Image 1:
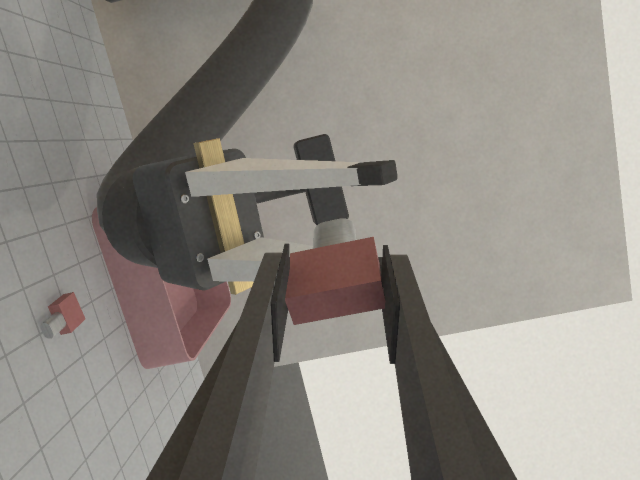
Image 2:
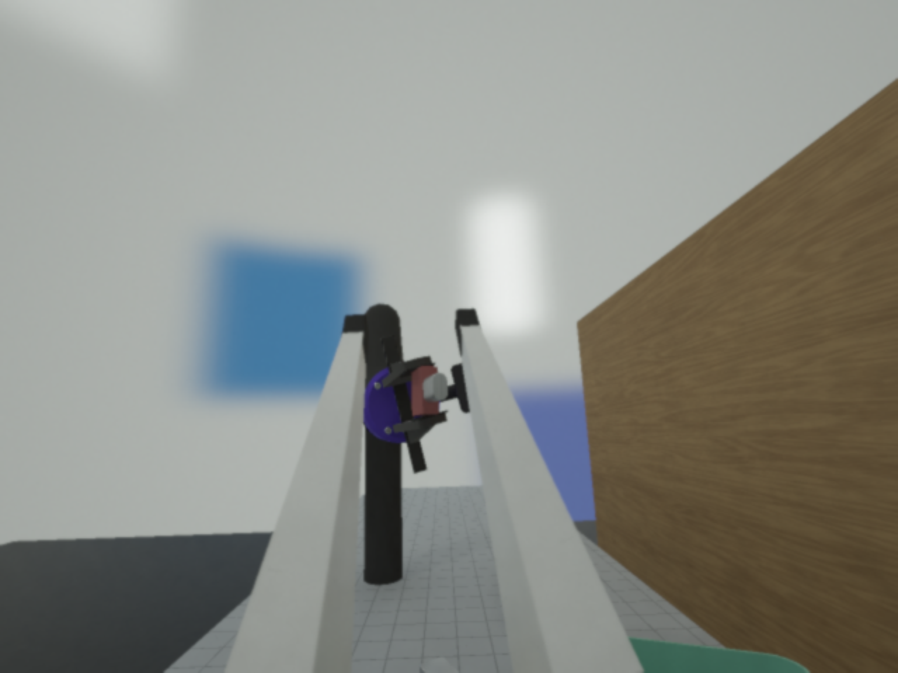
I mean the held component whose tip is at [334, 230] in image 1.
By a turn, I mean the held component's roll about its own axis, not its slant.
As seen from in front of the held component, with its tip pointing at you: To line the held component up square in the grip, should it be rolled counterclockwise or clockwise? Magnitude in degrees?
13° counterclockwise
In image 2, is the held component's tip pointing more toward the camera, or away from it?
Toward
